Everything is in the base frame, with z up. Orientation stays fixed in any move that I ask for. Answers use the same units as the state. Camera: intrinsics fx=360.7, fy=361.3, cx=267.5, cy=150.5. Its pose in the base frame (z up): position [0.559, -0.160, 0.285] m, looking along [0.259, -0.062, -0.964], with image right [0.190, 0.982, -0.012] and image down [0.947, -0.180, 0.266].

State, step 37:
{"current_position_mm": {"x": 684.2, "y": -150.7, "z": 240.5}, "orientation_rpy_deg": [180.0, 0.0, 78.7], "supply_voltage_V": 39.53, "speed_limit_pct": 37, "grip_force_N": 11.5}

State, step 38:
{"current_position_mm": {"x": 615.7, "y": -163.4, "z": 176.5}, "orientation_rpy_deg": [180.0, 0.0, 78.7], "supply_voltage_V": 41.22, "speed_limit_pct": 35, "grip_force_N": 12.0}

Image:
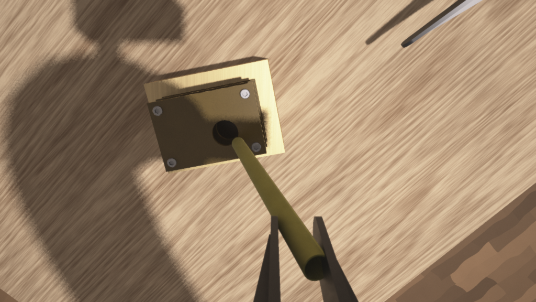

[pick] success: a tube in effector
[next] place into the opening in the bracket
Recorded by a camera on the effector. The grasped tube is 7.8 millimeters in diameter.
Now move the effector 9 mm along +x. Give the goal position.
{"x": 624.7, "y": -163.4, "z": 176.5}
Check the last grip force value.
12.0 N
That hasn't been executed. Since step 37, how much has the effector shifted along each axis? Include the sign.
{"x": -68.5, "y": -12.7, "z": -64.0}
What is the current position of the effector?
{"x": 615.7, "y": -163.4, "z": 176.5}
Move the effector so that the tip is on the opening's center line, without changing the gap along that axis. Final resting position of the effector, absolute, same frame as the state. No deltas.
{"x": 608.8, "y": -170.4, "z": 176.5}
